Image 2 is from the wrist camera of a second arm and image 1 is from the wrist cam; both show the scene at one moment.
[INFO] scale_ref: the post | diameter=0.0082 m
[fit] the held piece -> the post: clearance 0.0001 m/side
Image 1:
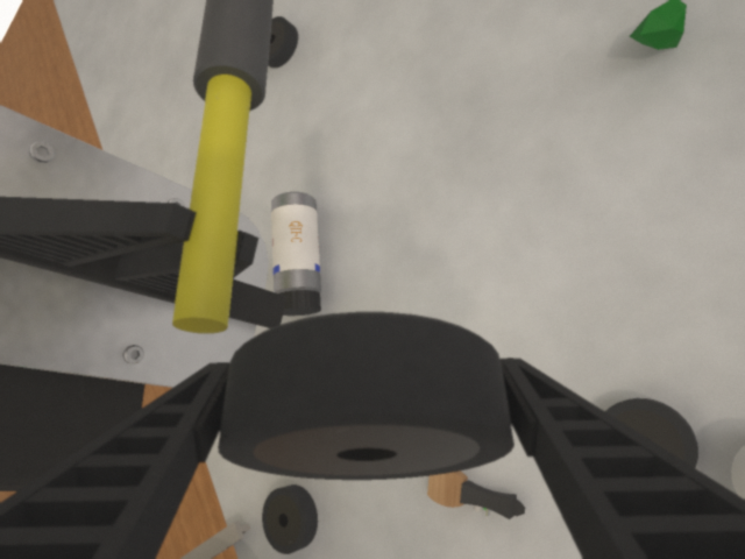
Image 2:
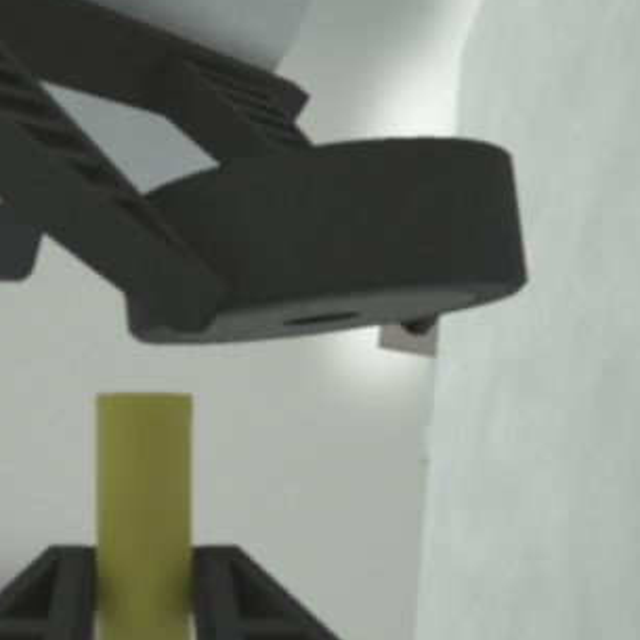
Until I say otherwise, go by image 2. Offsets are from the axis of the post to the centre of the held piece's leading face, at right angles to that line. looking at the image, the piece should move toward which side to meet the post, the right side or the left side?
the left side
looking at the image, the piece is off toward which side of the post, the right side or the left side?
the right side
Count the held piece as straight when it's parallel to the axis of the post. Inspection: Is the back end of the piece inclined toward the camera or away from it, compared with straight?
The back end is inclined 4.6° away from the camera.
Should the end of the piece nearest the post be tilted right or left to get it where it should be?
left
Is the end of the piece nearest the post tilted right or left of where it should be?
right
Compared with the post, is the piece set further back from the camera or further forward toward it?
Further back
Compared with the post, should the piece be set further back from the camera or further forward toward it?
Further forward
